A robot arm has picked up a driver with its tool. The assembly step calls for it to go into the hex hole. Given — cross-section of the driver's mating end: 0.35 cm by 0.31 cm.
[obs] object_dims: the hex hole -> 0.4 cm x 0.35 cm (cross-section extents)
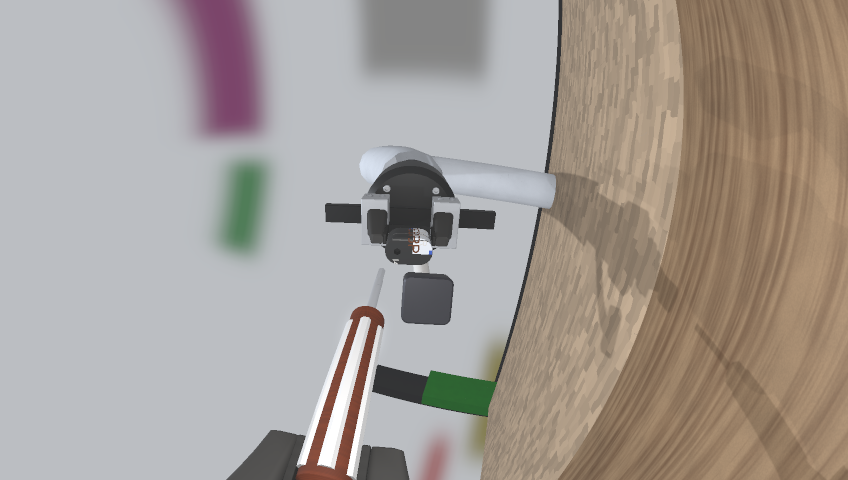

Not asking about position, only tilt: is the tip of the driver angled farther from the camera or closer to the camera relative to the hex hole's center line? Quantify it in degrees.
farther, 0.6 deg
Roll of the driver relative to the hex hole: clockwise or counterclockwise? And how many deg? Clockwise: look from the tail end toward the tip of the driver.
Unclear from this view: somewhere between 46.0 deg clockwise and 8.0 deg clockwise. I'd look again from closer, or from another side.
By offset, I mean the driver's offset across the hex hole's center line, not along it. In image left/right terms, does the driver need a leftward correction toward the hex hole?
No
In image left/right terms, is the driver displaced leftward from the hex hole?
Yes
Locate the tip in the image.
(381, 270)
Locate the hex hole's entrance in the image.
(397, 251)
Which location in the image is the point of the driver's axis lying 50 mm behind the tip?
(361, 341)
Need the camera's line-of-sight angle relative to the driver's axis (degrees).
27.1 deg
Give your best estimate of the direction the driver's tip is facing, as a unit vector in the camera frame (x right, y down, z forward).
[0.00, -0.34, 0.94]
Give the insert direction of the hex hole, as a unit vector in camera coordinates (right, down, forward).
[-0.03, -0.36, 0.93]
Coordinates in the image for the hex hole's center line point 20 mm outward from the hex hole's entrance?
(394, 268)
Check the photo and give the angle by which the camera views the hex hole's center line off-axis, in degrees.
23.4 deg
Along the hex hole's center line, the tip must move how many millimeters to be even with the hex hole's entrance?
26.1 mm
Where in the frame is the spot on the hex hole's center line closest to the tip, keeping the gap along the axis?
(394, 274)
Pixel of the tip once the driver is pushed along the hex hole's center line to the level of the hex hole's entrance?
(386, 248)
